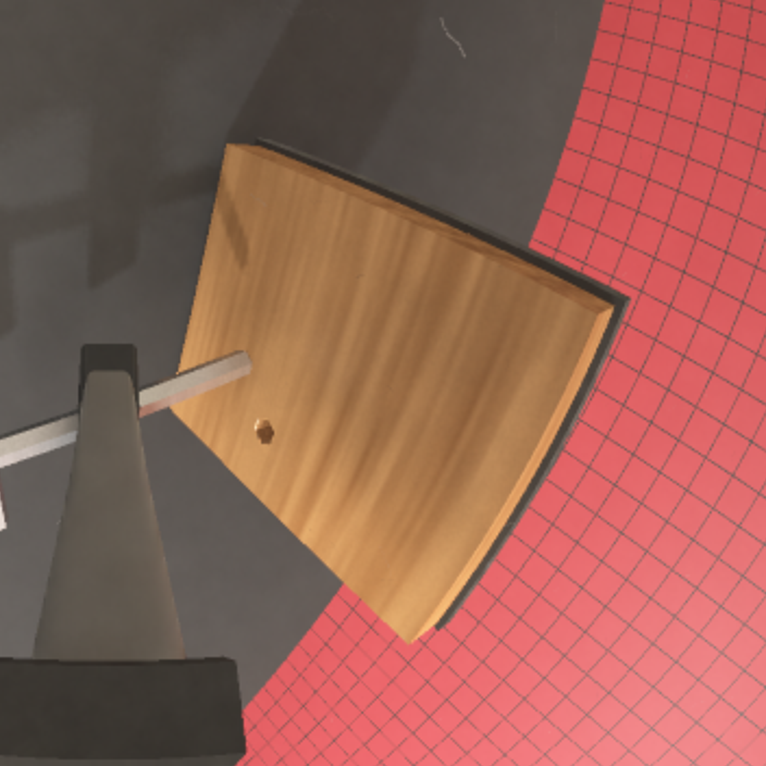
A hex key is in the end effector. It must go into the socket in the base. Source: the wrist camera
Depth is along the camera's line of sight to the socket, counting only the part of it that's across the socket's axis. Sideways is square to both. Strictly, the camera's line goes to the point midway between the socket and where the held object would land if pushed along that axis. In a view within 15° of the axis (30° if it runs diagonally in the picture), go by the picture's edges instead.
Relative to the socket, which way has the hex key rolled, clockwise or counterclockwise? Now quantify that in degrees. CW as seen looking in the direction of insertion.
Hard to tell from this view: probably between 30° clockwise and 1° counterclockwise. A closer look or another angle would help.

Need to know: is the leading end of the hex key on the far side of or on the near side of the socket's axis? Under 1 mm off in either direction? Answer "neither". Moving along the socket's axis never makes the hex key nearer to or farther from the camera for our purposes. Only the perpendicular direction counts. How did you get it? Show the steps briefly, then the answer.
Leading end at (245, 361), socket at (264, 431)
Gap along the axis ≈ 7.4 mm
Pushed straight in, it lands at (271, 355)
Its miss has a component of 25.3 px to the near side
Scale that way ≈ 3.15 px/mm
Offset = 25.3 / 3.15 = 8.0 mm
=> Near side

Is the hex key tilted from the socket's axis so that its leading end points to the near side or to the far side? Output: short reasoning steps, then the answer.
If it were straight, the hex key would be seen about 50° from end-on
It's seen about 58° from end-on
Its tail end leans 58 - 50 = 8° to the far side, so its leading end points to the near side
=> Near side

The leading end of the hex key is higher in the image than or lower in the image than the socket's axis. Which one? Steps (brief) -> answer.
Leading end at (245, 361), socket at (264, 431)
Gap along the axis ≈ 7.4 mm
Pushed straight in, it lands at (271, 355)
Its miss has a component of 71.6 px toward the top of the picture
Scale that way ≈ 4.7 px/mm
Offset = 71.6 / 4.7 = 15.2 mm
=> Higher

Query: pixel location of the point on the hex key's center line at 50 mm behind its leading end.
(6, 448)

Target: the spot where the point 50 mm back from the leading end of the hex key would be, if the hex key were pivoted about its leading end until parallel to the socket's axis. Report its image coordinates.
(5, 403)
